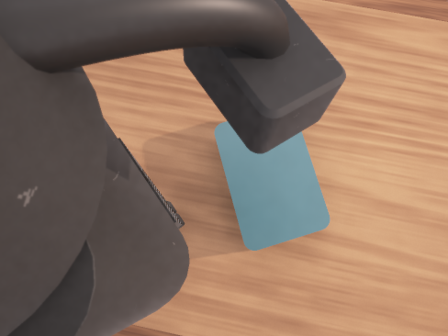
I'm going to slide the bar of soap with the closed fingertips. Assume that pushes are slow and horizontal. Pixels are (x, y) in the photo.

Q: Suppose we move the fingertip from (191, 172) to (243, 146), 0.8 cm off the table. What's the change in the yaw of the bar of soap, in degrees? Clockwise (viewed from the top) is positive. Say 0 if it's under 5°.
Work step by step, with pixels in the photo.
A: In the photo, it goes mostly right.
The center of mass is at (271, 177).
The push's line passes above the center of mass.
Pushing right, above the center of mass, turns it clockwise.
Answer: 23
